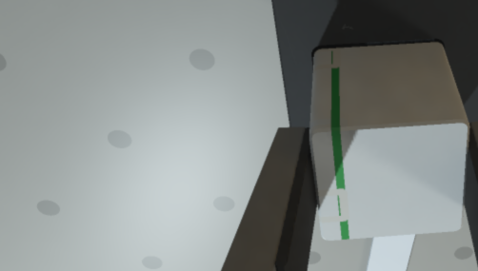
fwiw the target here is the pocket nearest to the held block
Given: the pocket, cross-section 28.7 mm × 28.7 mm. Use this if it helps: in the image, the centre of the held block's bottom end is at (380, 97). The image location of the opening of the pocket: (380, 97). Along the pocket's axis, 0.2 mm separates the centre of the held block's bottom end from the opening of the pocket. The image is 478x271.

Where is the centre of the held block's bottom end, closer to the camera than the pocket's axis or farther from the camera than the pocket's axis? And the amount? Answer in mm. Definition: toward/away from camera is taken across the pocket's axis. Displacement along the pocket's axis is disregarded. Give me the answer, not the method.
0.1 mm farther
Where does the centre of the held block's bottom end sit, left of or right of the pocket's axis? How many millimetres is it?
0.1 mm right
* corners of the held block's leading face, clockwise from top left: (315, 50), (441, 42), (437, 139), (325, 147)
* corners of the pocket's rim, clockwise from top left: (310, 45), (445, 37), (441, 142), (321, 150)
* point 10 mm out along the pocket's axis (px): (383, 124)
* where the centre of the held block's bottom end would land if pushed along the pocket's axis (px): (380, 97)
